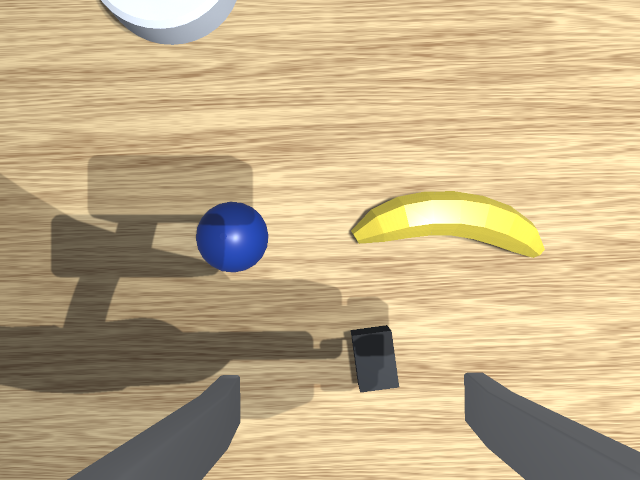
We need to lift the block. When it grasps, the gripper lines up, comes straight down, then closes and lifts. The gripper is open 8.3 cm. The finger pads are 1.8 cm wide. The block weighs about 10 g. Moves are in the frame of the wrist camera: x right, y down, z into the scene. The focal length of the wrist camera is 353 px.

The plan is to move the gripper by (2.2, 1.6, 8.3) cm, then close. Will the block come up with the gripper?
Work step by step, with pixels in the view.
Open fingertips: (308, 364) and (445, 362)
Their height above the table: 1.1 cm
Way in: clear.
The fingers overlap it by 0.4 cm from their tips.
Width at the pads: 2.5 cm
Once gripped, the pads press on it head-on.
Weight: about 10 g
Center of mass: (374, 357), 0.2 cm horizontally from the middle of where it's gripped
The pads can hold that.
Answer: Yes.
